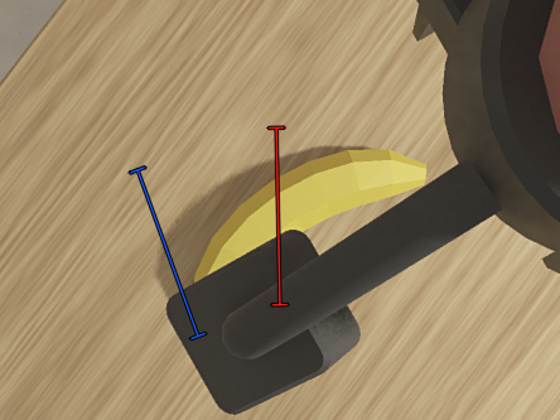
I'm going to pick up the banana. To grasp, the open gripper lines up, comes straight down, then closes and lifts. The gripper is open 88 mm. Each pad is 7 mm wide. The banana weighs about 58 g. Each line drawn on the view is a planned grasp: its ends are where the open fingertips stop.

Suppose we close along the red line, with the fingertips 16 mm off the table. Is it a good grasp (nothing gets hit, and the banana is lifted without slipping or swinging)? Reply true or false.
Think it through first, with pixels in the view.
Open fingertips: [276, 127] and [279, 304]
Way in: clear.
The fingers overlap it by 9 mm from their tips.
They meet a corner or a slope.
That's too steep for friction to hold.
Answer: false
